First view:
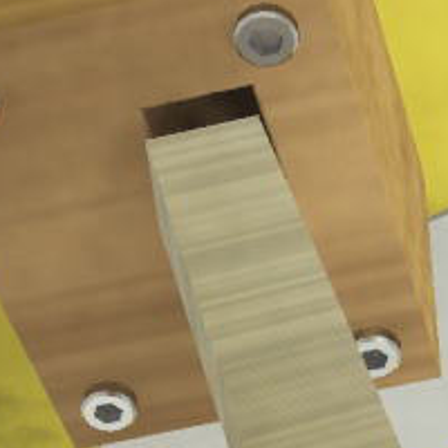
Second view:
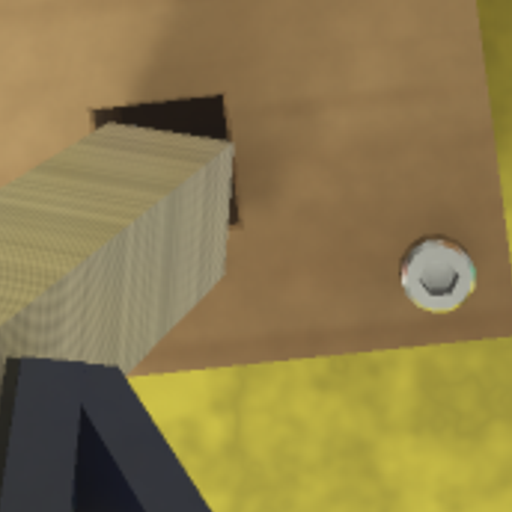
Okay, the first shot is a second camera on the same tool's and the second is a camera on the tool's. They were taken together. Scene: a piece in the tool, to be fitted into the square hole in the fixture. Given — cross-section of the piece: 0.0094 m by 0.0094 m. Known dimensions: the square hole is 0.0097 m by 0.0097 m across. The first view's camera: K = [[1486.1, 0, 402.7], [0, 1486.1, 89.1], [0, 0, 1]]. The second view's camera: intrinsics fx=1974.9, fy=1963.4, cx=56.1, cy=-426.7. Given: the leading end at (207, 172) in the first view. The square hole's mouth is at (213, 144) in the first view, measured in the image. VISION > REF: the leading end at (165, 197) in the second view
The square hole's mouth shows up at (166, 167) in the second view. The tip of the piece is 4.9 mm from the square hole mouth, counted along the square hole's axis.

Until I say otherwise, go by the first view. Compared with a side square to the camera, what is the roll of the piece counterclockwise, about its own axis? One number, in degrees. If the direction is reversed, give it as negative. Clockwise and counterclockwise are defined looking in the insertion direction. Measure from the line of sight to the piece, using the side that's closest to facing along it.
-10

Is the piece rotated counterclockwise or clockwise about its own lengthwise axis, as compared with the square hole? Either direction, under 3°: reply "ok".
Clockwise

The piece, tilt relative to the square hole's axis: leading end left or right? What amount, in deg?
Left, 17°

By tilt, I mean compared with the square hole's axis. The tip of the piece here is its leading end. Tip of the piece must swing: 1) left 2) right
2

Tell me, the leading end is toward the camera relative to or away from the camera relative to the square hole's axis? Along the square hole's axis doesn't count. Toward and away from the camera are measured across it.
Toward

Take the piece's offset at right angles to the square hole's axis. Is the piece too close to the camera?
Yes.
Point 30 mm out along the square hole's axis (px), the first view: (184, 394)
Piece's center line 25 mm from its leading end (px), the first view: (287, 386)
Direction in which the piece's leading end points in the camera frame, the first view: [-0.32, -0.56, 0.76]
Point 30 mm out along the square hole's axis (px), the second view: (162, 325)
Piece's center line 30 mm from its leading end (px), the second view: (17, 315)
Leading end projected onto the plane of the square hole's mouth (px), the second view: (166, 176)
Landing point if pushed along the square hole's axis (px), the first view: (211, 138)

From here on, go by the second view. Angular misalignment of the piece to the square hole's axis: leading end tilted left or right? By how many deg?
Right, 16°

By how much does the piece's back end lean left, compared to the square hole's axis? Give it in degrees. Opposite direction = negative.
16

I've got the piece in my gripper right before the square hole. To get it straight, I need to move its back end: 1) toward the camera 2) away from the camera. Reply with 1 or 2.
2

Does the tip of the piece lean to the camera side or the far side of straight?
It leans to the far side, by 5°.
